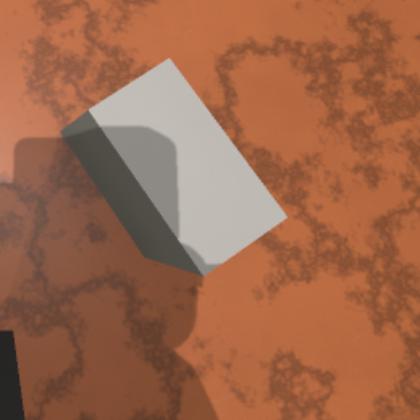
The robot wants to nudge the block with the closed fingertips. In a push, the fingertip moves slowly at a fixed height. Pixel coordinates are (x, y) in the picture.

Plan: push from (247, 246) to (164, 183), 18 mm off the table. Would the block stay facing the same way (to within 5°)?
Yes
